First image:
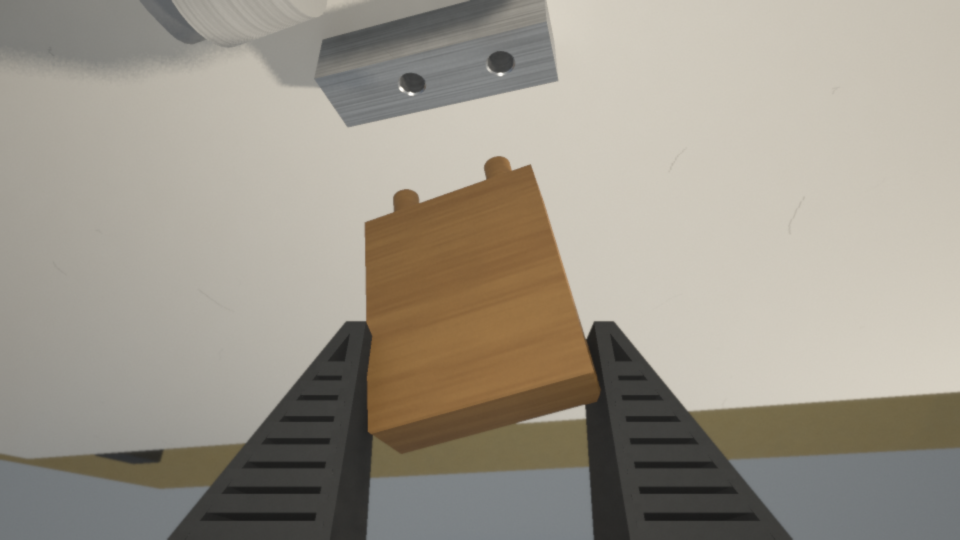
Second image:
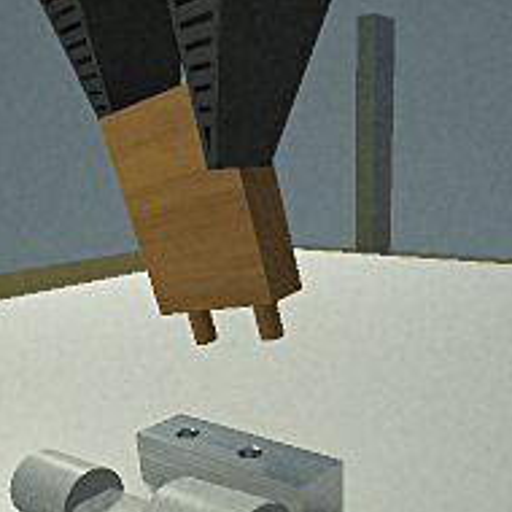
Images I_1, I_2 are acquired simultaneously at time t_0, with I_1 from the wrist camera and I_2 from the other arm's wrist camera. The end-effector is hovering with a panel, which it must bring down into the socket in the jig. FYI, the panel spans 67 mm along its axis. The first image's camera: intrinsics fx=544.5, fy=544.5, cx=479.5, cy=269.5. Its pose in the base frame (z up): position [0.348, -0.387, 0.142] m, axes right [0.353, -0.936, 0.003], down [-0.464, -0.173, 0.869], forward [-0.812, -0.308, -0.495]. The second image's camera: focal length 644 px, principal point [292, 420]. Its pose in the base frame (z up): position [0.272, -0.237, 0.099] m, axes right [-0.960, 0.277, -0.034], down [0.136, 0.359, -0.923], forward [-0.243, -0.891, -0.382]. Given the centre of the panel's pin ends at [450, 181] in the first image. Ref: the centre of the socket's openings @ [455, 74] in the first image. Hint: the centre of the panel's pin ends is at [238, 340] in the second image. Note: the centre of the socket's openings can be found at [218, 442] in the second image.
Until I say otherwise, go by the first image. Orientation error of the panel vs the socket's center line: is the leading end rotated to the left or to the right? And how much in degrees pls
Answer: Left, 7.5 degrees

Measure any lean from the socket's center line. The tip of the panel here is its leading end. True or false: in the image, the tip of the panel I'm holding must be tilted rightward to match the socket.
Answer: True

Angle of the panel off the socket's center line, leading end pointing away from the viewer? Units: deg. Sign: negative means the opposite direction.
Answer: +8.9

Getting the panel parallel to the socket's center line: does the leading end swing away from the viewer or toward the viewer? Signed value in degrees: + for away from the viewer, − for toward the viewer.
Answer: -8.9

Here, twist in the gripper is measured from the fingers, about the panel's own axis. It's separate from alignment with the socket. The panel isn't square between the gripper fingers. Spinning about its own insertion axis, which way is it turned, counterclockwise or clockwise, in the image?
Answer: counterclockwise

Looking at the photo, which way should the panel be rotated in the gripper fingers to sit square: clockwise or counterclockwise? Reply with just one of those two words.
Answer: clockwise

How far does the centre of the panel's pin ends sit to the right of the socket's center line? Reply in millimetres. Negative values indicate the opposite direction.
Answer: -0.4

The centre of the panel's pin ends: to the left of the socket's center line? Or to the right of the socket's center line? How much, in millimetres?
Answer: Left, 0.4 mm

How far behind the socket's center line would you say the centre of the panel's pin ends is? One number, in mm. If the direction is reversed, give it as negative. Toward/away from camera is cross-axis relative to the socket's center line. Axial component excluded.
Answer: +9.5

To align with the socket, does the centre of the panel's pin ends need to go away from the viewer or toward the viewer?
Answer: Toward

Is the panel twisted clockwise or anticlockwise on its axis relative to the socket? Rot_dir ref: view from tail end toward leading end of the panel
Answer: Anticlockwise

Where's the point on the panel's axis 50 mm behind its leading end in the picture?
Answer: [476, 339]

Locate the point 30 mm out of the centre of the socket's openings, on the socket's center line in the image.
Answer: [452, 154]

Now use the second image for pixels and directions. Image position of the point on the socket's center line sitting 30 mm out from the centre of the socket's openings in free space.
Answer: [210, 348]

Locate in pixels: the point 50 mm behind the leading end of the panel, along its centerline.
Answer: [190, 164]

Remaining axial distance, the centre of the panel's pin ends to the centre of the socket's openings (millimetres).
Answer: 31.0 mm

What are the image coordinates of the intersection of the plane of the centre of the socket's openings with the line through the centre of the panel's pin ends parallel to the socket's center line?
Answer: [245, 435]

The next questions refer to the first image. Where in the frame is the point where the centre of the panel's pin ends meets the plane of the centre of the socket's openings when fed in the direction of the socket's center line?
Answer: [453, 99]

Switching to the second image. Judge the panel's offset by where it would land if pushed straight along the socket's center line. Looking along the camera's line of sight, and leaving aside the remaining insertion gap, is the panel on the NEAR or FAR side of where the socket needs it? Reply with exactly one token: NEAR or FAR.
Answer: FAR

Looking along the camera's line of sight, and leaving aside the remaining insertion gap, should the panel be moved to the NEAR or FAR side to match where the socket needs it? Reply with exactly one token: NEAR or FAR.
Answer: NEAR

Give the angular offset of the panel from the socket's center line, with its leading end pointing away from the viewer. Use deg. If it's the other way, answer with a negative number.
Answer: -2.8

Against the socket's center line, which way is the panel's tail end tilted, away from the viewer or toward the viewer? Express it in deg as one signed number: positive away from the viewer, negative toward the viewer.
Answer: +2.8
